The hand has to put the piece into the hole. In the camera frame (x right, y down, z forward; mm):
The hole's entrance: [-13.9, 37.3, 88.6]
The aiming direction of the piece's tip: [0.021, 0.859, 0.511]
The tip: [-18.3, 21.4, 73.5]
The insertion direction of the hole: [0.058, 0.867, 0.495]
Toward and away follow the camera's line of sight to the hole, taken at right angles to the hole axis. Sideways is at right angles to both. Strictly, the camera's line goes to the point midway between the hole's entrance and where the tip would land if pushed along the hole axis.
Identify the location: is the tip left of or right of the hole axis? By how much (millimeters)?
Left, 4.7 mm

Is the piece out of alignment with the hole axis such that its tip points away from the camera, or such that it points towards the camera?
Away

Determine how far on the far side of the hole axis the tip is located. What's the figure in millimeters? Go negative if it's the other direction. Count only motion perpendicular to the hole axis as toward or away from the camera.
-3.9

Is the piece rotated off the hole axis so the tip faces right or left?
Left
